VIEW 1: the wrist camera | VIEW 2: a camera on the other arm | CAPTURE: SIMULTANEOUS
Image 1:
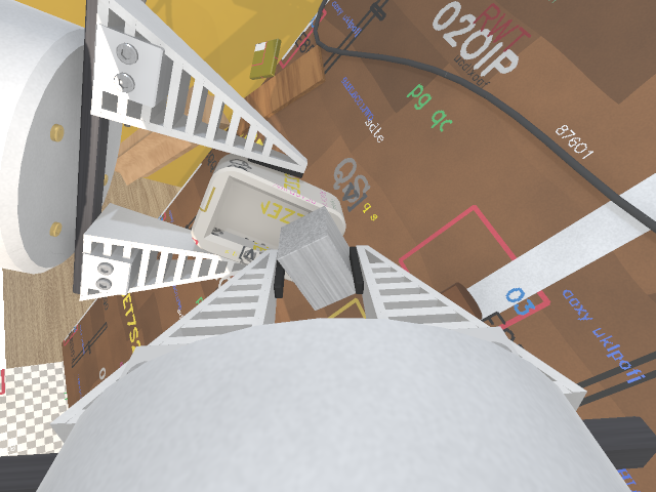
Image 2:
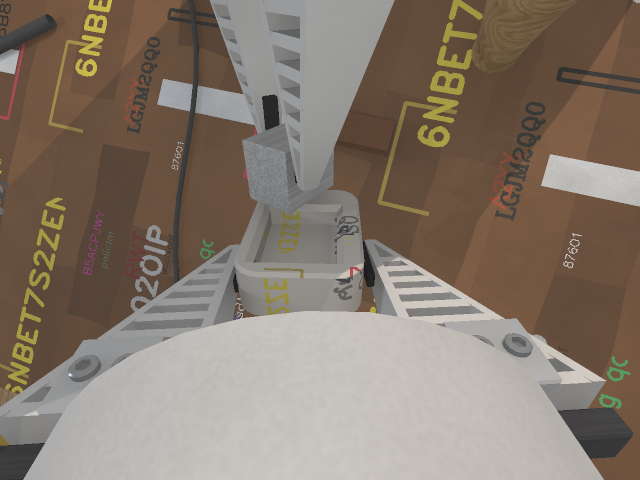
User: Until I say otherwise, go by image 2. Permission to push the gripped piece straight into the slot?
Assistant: Not yet. Tilt the gripped piece's back end 2.7° away from the camera, pivoting on its leading end. Twist it 34.1° counterclockwise, as seen from its back end. Move the gripped piece 22.7 mm towards the camera. Then guide it straight in.
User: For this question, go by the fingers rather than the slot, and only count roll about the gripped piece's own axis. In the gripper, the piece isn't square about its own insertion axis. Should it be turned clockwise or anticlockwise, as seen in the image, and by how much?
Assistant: clockwise, 26.4°
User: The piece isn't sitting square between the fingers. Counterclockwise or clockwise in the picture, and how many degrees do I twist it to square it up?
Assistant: Clockwise, 26.4°
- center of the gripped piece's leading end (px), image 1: (319, 242)
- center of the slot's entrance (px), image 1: (261, 226)
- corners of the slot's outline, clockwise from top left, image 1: (232, 182), (312, 216), (285, 264), (210, 236)
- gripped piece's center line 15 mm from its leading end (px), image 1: (320, 264)
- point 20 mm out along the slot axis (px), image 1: (257, 256)
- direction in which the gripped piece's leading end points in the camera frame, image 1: [-0.05, -0.53, 0.85]
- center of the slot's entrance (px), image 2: (299, 229)
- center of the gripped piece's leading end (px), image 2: (293, 192)
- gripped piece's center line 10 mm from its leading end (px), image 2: (291, 167)
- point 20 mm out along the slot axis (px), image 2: (296, 171)
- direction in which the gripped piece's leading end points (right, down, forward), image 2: [0.01, 0.80, 0.60]
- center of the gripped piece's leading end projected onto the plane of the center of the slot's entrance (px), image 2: (293, 198)
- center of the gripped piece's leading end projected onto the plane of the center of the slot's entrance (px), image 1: (318, 238)
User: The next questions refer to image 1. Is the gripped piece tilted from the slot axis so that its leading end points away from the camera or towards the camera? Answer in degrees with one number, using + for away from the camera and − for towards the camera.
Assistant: 1.1
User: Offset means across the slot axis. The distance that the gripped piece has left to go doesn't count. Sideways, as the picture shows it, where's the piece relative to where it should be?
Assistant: Too far right
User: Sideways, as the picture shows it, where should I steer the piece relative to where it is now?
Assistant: Further left
